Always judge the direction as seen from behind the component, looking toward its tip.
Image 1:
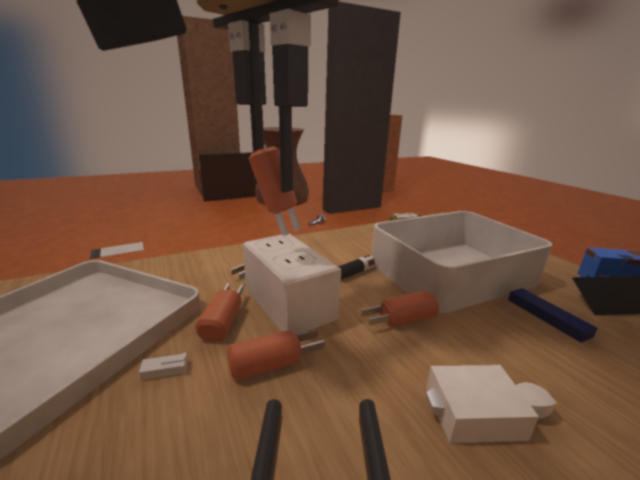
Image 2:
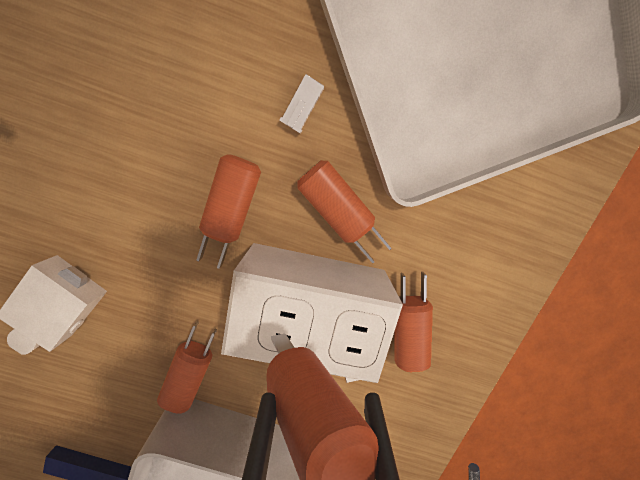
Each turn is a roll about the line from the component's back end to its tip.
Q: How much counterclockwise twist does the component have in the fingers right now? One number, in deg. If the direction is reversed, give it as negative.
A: 1
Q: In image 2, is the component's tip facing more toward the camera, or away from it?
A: Away
